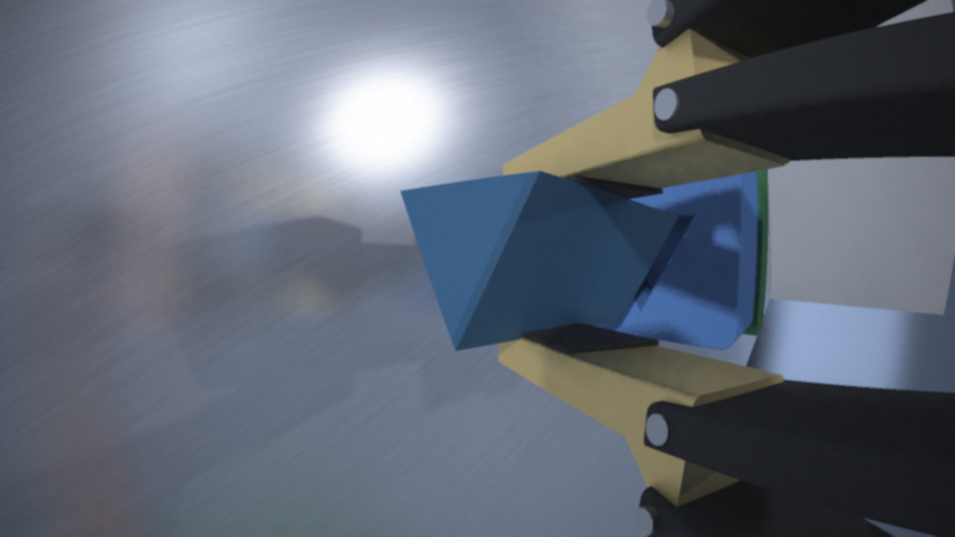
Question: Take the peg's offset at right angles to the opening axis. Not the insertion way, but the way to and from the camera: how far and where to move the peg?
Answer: 1.3 mm farther from the camera
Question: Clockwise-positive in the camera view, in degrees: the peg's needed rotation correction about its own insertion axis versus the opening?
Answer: 2°
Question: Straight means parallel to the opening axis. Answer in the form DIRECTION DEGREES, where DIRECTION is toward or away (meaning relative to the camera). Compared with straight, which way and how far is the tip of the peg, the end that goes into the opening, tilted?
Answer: away 3
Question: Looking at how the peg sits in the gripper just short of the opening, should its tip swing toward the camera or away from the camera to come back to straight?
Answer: Its tip should swing 3° toward the camera.
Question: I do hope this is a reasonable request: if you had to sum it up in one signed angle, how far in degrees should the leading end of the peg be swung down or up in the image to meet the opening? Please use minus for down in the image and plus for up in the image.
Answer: +6°
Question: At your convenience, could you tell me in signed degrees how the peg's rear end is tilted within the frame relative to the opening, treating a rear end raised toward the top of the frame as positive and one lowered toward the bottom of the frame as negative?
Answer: +6°
